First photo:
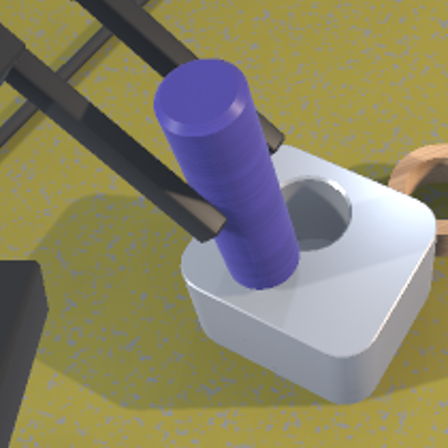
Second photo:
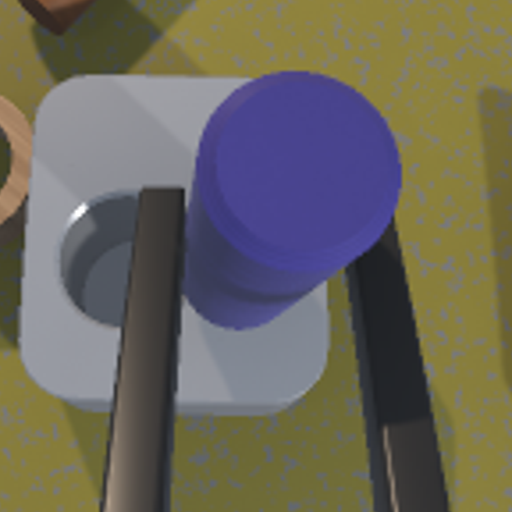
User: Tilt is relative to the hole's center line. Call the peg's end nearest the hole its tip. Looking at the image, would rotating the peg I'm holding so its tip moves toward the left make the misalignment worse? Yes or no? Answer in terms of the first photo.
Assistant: No
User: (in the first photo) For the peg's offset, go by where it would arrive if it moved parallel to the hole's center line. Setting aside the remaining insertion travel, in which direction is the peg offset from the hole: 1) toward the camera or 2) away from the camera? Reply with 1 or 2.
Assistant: 1
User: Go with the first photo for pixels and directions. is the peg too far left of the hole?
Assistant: yes
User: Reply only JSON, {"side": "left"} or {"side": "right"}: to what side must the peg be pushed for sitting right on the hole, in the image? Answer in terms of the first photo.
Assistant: {"side": "right"}
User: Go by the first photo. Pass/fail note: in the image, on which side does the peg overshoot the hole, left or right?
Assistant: Left
